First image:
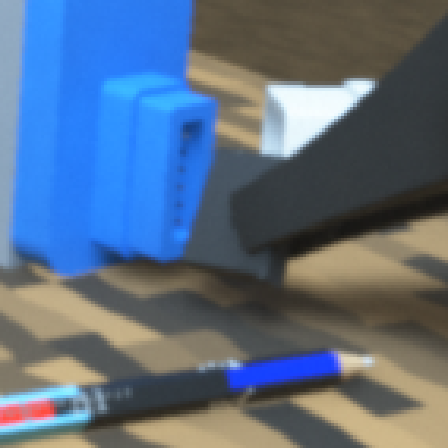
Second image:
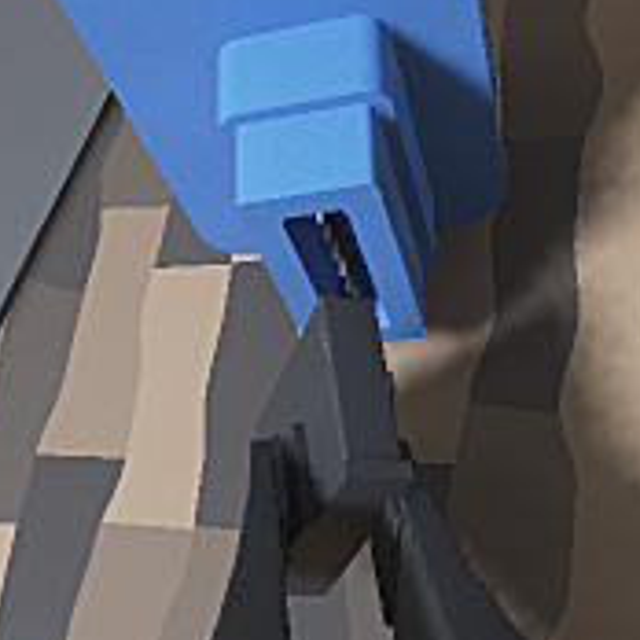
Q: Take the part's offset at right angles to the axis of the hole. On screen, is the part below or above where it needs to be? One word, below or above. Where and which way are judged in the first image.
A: below
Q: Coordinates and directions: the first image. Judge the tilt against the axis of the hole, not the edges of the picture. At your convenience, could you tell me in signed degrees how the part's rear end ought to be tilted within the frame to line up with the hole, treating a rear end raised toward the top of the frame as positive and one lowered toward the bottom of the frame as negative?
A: -8°
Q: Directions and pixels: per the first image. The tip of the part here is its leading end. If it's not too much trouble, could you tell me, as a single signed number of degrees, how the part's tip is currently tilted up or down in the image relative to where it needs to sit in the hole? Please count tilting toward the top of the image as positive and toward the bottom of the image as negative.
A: -8°
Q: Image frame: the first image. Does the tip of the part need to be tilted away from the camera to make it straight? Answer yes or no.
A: yes
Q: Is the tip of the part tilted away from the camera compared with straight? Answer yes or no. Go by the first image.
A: no
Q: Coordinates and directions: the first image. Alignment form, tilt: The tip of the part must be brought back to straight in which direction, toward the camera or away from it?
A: The tip must be brought back 4° away from the camera.
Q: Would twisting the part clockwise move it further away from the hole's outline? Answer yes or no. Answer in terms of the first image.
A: Yes
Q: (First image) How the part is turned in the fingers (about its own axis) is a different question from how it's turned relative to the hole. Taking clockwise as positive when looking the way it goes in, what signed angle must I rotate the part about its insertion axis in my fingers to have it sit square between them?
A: -13°
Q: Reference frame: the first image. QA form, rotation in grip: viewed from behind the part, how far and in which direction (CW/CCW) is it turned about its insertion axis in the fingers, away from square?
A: 13° CW
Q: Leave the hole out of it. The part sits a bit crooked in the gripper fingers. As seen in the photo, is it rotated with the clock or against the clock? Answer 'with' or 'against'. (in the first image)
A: with
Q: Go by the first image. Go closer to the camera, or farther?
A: Farther.
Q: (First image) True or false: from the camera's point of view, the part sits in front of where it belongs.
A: True
